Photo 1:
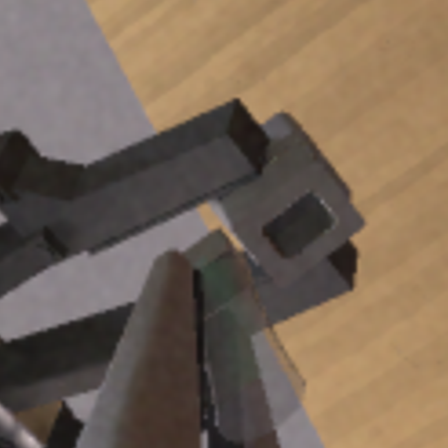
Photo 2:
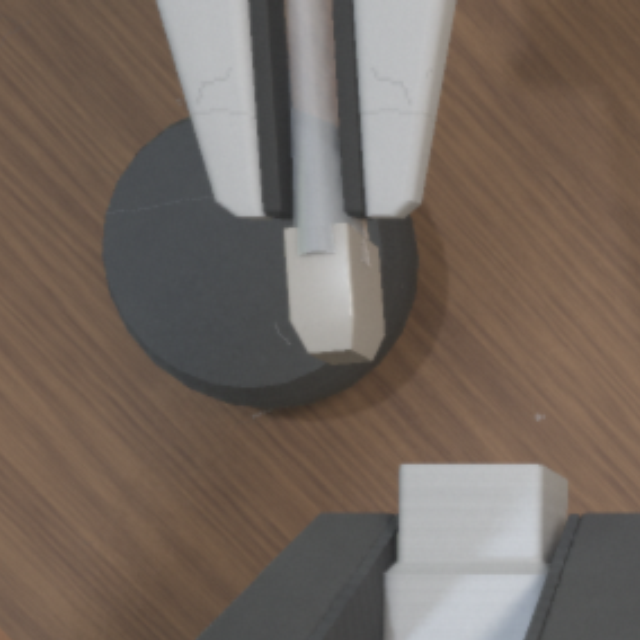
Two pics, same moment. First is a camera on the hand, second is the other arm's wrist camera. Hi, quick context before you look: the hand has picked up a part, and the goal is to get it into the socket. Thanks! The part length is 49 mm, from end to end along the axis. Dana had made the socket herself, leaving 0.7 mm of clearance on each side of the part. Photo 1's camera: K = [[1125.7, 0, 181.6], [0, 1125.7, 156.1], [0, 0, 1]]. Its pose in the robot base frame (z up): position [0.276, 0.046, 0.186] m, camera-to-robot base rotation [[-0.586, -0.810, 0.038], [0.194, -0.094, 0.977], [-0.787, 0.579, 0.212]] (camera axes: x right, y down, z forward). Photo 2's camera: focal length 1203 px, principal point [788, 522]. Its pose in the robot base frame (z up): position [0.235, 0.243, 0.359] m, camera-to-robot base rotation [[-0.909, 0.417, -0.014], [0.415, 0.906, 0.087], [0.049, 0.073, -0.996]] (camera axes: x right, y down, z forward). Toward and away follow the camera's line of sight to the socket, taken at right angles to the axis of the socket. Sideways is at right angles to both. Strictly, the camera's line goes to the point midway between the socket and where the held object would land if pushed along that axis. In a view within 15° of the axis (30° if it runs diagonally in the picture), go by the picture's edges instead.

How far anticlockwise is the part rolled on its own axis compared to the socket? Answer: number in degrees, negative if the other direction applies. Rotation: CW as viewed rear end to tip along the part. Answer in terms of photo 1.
-2

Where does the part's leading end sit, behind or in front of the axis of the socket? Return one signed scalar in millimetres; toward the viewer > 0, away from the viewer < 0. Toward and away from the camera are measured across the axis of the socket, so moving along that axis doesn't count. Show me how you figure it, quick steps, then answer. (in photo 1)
Photo 1: tip at [204, 252], socket at [299, 226]
Photo 2: tip at [341, 357], socket at [488, 473]
Let g be the gap along the axis, d the offset away from photo 1's camera, and s the offset to the right in photo 1
s ≈ -15.7 mm
In photo 1 it looks -4.8 mm out along the axis: 0.48 g + 0.87 d + 0.07 s = -4.8
In photo 2 it looks 11.9 mm out along the axis: 1.0 g + 0.04 d - 0.09 s = 11.9
Solving: g = 10.9 mm, d = -10.3 mm
Final answer: 10.3

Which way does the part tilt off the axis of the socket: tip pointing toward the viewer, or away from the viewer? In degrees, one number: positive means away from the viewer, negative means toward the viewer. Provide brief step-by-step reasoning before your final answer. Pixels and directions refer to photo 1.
Tip at [204, 252]
30 mm back along its center line: [234, 335]
If it were straight, that would be at [247, 348]
The difference has a component of 17.1 px toward the viewer
At about 6.46 px/mm, that's 17.1 / 6.46 = 2.6 mm
Its rear end leans asin(2.6 / 30) = 5° that way, so its tip points away from the viewer
Final answer: 5

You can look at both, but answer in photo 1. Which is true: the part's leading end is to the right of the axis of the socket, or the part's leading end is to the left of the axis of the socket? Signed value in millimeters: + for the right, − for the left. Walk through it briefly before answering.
Tip at [204, 252], socket at [299, 226]
Gap along the axis ≈ 10.9 mm
Pushed straight in, it lands at [191, 225]
Its miss has a component of 93.5 px to the left
Scale that way ≈ 5.94 px/mm
Offset = 93.5 / 5.94 = 15.7 mm
Final answer: -15.7
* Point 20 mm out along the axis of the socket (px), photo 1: [334, 278]
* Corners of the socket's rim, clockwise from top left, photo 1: [260, 229], [312, 190], [338, 222], [286, 261]
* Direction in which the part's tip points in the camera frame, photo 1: [-0.12, -0.28, 0.95]
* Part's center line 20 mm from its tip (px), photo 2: [327, 171]
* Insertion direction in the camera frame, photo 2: [0.00, 1.00, -0.06]
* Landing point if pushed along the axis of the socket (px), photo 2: [339, 459]

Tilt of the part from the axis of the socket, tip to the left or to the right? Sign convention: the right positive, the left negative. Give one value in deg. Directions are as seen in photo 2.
5

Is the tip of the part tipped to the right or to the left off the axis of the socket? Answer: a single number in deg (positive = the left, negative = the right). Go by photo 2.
-5
